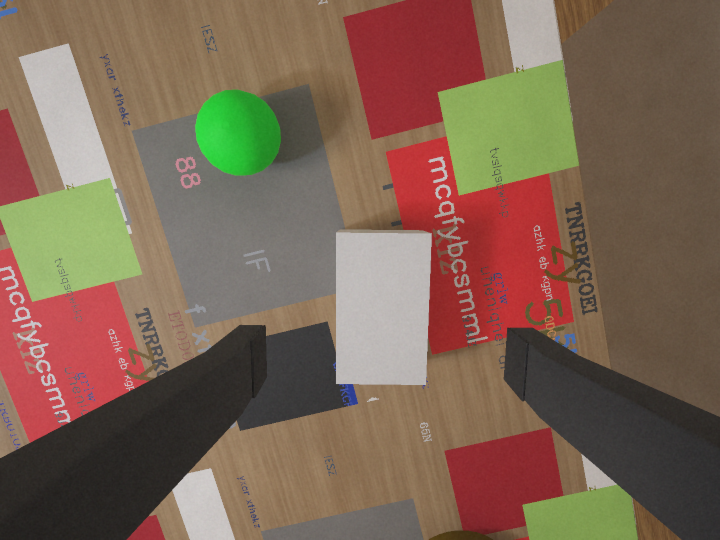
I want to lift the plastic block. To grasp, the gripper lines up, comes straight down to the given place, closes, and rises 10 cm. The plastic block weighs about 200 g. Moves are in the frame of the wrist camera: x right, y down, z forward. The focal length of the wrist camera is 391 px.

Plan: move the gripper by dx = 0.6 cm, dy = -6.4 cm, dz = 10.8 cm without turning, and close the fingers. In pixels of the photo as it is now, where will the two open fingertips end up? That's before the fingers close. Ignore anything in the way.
(313, 222) and (454, 223)

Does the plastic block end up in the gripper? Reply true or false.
true

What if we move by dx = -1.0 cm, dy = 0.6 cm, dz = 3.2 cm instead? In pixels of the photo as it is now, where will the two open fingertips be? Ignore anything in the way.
(261, 350) and (458, 352)

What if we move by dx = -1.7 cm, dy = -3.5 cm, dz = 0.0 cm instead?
(223, 264) and (461, 266)
